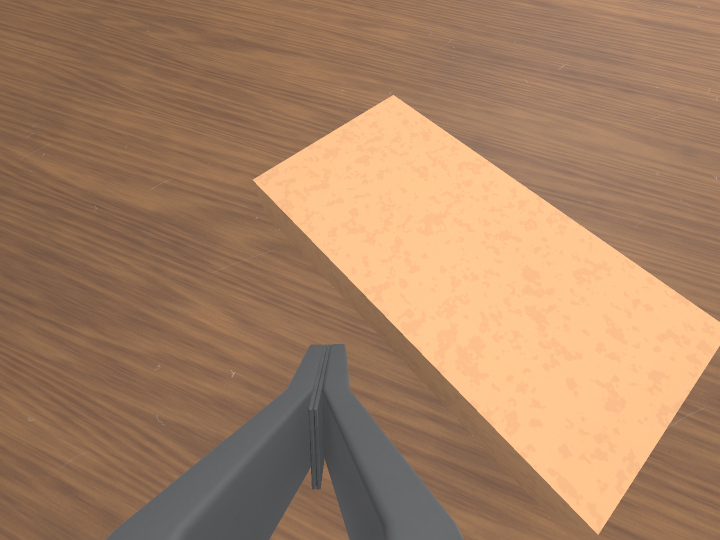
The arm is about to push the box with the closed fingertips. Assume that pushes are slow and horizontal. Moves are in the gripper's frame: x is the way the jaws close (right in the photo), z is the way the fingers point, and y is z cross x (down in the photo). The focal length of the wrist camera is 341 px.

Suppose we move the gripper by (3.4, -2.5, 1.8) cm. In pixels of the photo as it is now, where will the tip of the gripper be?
(421, 287)

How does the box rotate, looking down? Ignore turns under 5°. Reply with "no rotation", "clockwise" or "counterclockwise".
no rotation

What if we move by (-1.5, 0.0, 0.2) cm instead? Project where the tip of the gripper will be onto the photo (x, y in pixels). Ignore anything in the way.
(284, 371)
